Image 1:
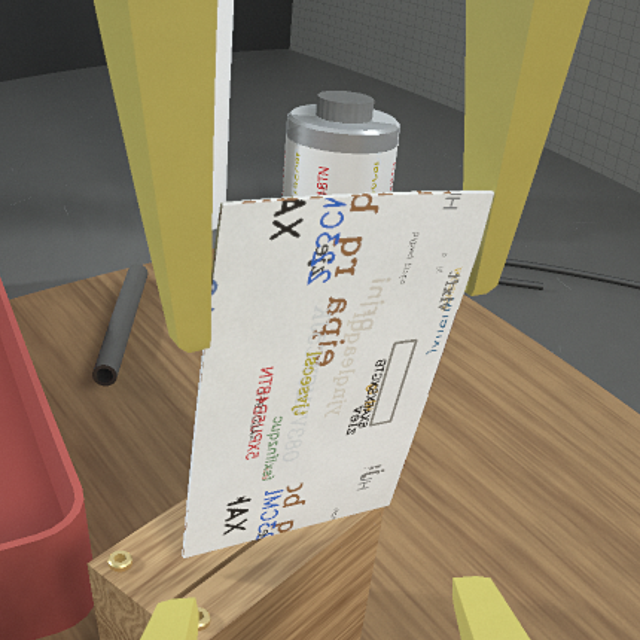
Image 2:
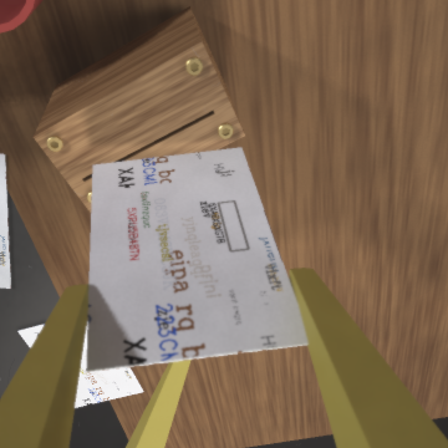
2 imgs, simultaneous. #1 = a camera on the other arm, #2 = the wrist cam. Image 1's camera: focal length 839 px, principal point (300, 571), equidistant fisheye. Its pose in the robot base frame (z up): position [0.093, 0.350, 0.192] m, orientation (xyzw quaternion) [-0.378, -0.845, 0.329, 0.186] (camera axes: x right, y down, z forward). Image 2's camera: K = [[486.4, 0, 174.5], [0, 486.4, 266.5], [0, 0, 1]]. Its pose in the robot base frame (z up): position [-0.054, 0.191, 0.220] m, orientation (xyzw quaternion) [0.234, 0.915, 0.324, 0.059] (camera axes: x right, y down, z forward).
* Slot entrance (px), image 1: (256, 539)
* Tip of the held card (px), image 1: (290, 529)
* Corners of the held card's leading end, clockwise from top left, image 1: (187, 554), (382, 504), (384, 506), (189, 557)
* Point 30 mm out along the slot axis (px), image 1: (260, 437)
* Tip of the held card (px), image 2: (167, 156)
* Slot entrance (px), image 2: (145, 147)
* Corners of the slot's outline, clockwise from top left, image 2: (83, 177), (210, 111), (212, 115), (86, 180)
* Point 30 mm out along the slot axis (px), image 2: (145, 188)
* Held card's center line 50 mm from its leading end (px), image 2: (182, 253)
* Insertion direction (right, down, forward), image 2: [-0.04, -0.62, 0.78]
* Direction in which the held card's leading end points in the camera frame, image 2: [-0.10, -0.71, 0.69]
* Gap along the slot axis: 3.2 mm
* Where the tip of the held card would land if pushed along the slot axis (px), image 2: (167, 152)
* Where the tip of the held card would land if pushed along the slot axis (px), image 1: (290, 539)

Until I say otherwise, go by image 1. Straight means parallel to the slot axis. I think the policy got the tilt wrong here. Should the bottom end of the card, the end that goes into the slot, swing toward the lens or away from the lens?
toward

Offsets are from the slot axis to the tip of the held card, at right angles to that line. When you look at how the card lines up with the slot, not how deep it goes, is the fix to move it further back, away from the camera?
No

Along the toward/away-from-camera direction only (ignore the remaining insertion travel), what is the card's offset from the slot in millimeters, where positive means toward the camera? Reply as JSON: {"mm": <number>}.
{"mm": -0.9}

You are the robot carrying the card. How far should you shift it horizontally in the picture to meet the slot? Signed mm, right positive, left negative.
-8.0 mm

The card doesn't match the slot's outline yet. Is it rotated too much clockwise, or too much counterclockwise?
It's rotated too much clockwise.

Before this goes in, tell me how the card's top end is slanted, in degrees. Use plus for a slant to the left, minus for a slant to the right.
-6°

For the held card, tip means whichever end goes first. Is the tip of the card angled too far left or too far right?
Too far left

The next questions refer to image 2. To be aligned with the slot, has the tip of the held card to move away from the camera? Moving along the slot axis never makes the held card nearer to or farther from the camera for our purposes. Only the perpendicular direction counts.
No

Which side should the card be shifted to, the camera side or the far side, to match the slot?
The camera side, 2.3 mm.

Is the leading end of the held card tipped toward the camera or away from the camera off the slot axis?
Toward

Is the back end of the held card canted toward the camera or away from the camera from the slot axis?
Away

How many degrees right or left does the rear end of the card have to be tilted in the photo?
3° left.

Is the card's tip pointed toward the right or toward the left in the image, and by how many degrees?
Toward the left, 3°
